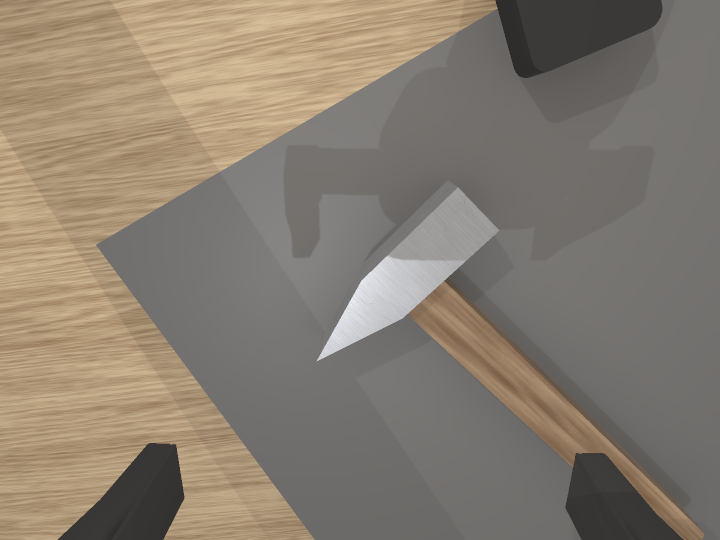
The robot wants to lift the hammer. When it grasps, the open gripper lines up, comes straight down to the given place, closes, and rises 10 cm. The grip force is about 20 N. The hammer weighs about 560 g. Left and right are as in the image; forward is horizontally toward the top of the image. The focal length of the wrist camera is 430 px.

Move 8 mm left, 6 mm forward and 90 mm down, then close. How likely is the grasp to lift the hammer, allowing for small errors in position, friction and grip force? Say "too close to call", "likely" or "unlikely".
unlikely
